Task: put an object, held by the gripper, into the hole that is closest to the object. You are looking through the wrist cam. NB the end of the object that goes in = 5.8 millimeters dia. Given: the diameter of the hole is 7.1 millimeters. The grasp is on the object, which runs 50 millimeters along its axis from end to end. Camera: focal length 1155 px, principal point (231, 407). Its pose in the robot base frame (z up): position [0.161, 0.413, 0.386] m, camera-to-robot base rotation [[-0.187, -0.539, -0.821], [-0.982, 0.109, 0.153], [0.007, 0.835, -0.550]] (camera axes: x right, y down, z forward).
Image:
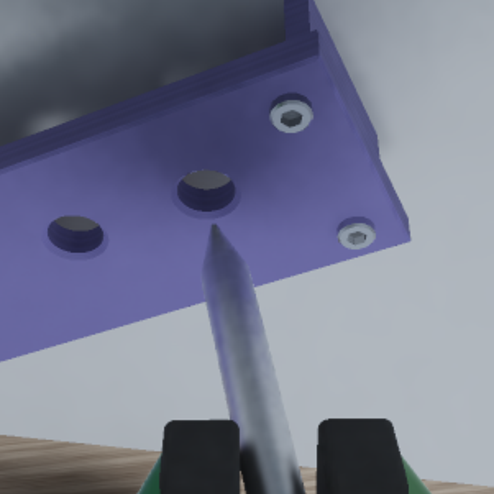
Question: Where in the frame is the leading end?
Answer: (214, 226)
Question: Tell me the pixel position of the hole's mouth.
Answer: (206, 195)
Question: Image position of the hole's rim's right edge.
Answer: (235, 195)
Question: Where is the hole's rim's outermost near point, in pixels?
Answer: (206, 174)
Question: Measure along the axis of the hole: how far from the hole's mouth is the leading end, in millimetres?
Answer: 3.1 mm
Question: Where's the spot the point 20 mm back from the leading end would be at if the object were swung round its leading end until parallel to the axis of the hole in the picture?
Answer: (213, 361)
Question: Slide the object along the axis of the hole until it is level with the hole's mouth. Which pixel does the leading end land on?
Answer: (214, 207)
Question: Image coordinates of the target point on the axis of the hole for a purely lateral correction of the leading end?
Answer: (206, 214)
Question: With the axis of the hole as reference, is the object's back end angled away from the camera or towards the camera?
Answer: Towards
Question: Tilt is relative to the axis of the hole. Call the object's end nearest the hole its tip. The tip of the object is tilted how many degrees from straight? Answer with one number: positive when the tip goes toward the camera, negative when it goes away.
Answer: -8°
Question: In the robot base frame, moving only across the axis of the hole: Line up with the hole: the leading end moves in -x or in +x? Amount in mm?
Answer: 2.2 mm +x
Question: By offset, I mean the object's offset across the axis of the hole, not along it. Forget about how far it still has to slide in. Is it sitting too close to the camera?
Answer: No
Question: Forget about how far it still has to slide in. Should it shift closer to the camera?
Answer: Yes
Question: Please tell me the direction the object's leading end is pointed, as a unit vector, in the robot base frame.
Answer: [-0.10, 0.17, -0.98]
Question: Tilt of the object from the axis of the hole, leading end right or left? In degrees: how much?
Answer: 9° left
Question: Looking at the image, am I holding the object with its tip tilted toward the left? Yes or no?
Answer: Yes
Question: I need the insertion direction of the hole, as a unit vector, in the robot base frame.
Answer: [0.00, 0.00, -1.00]
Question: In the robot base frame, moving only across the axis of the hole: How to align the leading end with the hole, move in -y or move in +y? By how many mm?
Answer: 0.5 mm +y
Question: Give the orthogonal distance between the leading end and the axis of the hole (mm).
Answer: 2.3
